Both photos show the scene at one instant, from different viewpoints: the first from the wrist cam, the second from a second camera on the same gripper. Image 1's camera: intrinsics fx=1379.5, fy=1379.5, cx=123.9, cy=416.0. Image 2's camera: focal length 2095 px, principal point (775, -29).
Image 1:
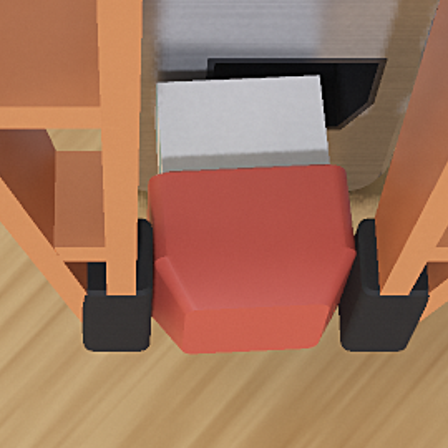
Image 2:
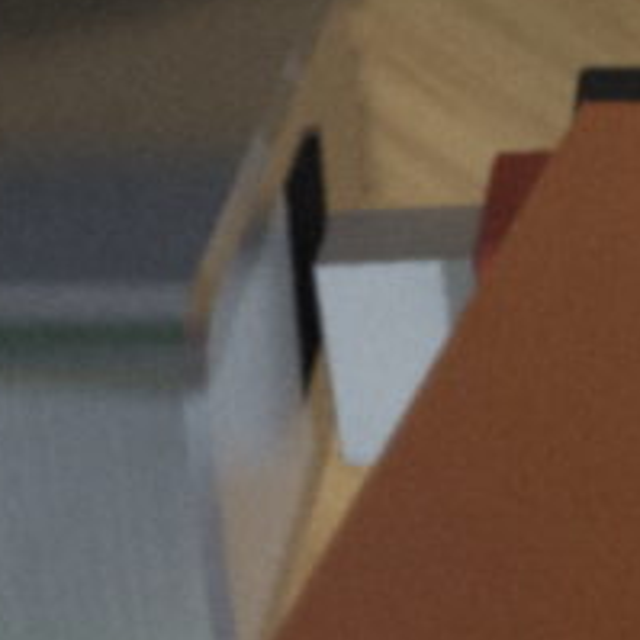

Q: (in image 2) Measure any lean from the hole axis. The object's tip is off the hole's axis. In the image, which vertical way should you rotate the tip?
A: Up

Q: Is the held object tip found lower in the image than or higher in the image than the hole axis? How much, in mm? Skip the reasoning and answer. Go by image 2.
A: 6 mm lower

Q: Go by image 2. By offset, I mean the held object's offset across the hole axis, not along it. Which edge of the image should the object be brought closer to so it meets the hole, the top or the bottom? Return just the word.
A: top

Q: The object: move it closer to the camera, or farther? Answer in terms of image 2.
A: Closer

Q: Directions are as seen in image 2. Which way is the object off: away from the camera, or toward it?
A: away
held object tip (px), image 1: (233, 109)
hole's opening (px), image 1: (290, 95)
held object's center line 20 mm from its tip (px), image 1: (246, 246)
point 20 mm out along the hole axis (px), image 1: (296, 231)
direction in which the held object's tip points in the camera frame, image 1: [-0.05, -0.94, 0.34]
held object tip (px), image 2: (341, 320)
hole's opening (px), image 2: (310, 247)
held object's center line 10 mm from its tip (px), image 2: (452, 315)
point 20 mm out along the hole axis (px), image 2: (536, 247)
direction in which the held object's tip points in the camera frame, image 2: [-1.00, 0.05, -0.01]
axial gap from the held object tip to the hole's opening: 2 mm
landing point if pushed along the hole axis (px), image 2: (316, 320)
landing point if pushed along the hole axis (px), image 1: (233, 94)

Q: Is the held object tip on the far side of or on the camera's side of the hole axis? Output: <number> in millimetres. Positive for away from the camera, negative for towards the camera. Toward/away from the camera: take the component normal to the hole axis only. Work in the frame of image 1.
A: -1

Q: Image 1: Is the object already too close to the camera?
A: Yes
